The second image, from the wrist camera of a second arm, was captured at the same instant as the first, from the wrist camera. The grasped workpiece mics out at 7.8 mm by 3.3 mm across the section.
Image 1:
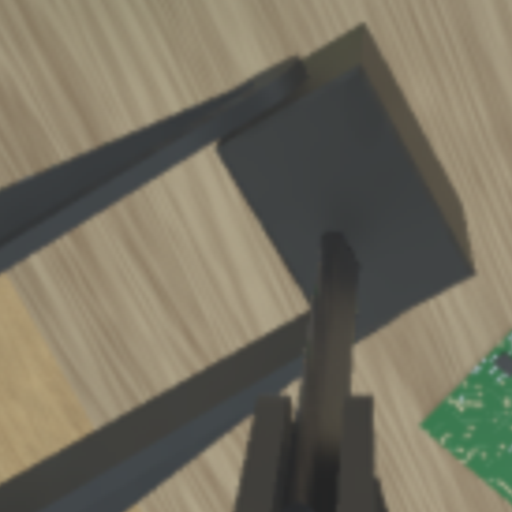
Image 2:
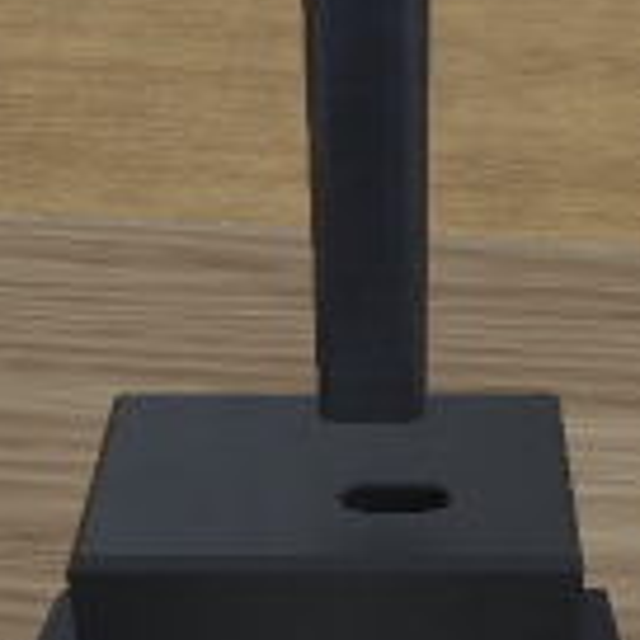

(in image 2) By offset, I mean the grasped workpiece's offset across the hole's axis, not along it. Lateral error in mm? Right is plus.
-1.6 mm

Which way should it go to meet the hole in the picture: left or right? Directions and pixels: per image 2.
Right

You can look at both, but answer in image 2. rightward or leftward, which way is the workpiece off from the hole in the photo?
leftward

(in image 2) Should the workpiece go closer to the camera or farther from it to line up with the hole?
Closer

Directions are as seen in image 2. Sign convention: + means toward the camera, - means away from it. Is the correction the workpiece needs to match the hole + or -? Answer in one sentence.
The correction is +.

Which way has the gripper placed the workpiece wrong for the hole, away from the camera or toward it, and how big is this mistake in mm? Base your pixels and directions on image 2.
Away from the camera, 1.2 mm.

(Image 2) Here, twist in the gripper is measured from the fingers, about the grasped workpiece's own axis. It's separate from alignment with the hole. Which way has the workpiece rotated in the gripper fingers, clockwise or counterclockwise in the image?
Counterclockwise

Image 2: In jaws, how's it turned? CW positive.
-30°
